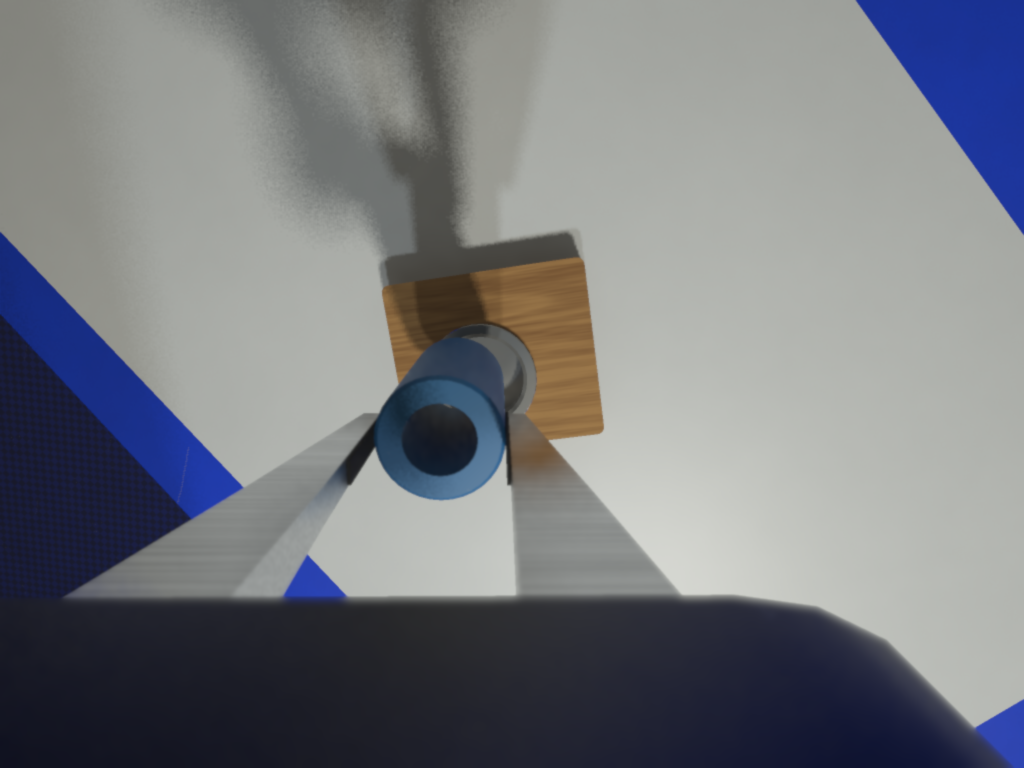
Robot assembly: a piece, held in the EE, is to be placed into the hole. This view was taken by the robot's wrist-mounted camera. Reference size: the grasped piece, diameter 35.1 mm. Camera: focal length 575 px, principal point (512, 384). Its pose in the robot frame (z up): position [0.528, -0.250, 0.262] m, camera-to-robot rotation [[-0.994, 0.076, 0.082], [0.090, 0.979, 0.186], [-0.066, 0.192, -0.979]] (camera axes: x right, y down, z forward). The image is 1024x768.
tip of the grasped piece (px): (457, 383)
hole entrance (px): (480, 380)
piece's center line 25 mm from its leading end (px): (452, 399)
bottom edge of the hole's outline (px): (481, 421)
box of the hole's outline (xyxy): [438, 337, 523, 421]
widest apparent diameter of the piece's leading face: 92 px
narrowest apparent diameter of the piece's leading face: 89 px
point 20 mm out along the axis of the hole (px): (474, 389)
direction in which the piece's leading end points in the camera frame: [-0.02, -0.22, 0.97]

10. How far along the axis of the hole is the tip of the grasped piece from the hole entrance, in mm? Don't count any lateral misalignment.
Hard to tell when looking along the axis: roughly 19 to 45 mm. A side view would settle it.
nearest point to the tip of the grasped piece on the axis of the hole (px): (471, 394)
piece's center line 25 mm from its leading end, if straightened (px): (446, 397)
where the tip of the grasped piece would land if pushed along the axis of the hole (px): (468, 370)

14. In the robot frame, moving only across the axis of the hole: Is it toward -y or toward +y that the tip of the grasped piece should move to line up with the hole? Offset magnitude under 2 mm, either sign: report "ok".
+y

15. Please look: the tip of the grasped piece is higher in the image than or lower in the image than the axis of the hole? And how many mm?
4.2 mm higher

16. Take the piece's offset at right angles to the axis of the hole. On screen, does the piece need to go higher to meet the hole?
No

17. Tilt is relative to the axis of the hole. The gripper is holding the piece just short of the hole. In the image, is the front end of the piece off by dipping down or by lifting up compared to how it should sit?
up

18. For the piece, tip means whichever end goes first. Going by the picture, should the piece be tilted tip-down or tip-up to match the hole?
tip-down

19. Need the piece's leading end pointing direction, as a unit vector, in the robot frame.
[0.08, -0.04, -1.00]

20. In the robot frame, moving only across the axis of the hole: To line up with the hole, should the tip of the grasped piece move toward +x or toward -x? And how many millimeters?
4.9 mm -x

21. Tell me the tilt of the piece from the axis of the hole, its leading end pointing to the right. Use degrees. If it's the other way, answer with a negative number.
-5

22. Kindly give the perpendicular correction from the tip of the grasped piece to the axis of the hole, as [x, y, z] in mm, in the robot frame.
[-4.9, 4.7, 0.0]
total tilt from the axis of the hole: 5°
